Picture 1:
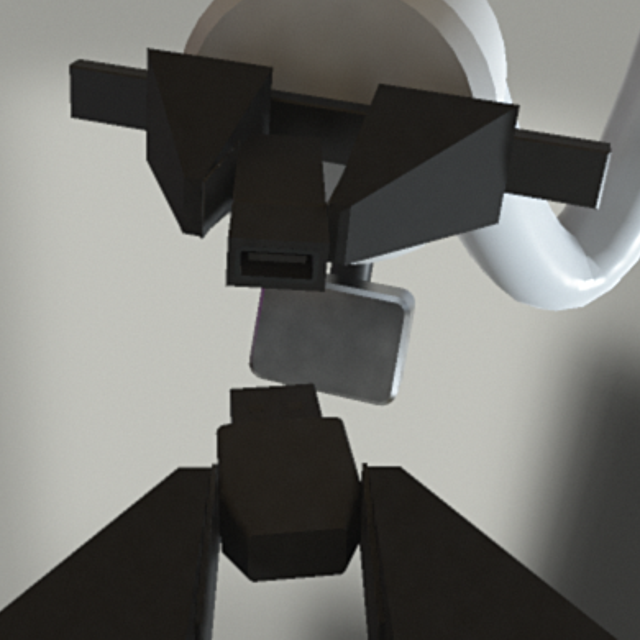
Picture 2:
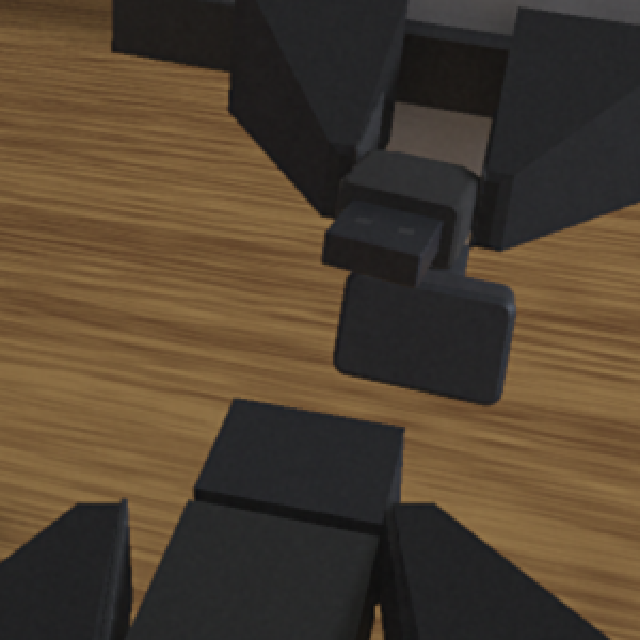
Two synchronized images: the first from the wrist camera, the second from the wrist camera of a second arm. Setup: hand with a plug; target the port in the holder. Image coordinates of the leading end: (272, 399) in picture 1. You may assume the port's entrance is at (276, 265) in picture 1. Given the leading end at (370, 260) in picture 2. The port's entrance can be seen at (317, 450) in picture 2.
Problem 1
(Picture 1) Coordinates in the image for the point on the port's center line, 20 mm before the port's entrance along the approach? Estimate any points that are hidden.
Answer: (275, 335)

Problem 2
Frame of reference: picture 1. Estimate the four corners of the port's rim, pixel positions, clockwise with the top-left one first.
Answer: (240, 250), (314, 254), (312, 279), (239, 275)

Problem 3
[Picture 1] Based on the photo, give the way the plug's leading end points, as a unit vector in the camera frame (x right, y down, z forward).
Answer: [-0.11, -0.27, 0.96]

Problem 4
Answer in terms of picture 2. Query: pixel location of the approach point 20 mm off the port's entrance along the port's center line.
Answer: (355, 334)

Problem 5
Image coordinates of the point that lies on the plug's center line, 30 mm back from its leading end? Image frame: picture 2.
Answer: (425, 181)

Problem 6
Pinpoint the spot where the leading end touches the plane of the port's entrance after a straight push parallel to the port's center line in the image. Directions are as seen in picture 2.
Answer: (318, 412)

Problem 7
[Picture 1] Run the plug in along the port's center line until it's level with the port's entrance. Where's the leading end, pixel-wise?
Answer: (275, 288)

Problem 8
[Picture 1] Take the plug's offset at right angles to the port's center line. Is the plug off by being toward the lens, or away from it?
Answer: Away from the lens, 5 mm.

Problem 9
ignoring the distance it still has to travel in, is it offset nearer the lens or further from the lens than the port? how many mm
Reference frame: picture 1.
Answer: further from the lens, 5 mm

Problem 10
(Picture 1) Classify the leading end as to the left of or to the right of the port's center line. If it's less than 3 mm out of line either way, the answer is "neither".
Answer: neither

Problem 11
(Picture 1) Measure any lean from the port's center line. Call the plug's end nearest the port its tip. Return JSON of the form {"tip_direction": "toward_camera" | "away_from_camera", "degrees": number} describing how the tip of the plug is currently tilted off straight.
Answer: {"tip_direction": "away_from_camera", "degrees": 8}

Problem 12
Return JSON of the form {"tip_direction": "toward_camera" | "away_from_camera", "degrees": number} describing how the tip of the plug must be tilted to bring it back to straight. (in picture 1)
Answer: {"tip_direction": "toward_camera", "degrees": 8}

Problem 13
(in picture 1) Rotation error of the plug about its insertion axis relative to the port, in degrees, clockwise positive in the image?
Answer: -4

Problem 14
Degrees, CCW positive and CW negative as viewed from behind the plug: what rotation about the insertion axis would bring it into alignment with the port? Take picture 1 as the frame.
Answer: -4°

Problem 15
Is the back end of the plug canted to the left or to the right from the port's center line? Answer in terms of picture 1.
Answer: right

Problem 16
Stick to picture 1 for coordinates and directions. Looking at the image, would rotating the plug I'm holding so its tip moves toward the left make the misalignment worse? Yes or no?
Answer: Yes
